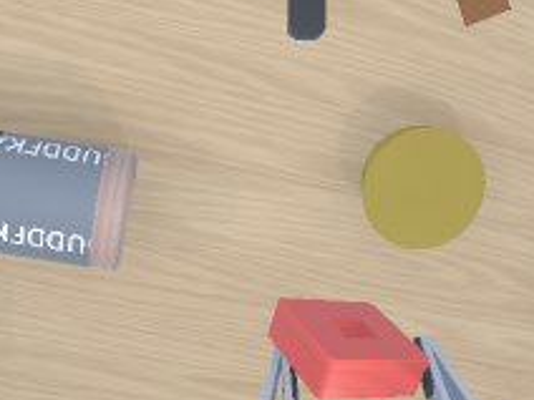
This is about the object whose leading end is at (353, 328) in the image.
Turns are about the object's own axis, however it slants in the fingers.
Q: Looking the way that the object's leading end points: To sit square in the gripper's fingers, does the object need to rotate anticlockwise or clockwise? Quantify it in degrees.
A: Anticlockwise, 22°
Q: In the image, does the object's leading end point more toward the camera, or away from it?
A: Toward
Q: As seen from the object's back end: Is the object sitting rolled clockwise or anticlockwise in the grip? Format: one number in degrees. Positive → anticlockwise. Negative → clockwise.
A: -22
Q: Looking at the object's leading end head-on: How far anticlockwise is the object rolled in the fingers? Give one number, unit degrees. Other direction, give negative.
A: 22
